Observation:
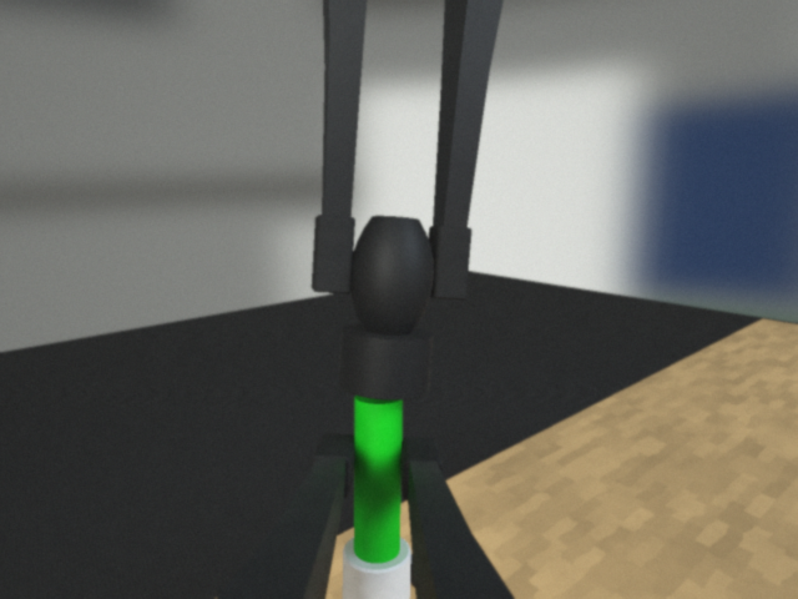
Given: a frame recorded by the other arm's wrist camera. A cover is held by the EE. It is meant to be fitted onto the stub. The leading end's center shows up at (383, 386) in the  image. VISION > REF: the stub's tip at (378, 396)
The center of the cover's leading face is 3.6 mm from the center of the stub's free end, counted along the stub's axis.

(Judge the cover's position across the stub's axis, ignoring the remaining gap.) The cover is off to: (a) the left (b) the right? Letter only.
b

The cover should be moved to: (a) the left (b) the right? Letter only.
a

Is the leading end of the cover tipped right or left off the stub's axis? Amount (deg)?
left, 3°
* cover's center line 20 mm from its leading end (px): (388, 314)
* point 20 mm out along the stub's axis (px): (379, 326)
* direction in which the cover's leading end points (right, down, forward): [-0.07, 0.99, 0.10]
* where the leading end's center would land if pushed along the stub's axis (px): (383, 398)
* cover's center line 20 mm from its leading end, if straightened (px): (384, 314)
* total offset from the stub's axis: 2.2 mm
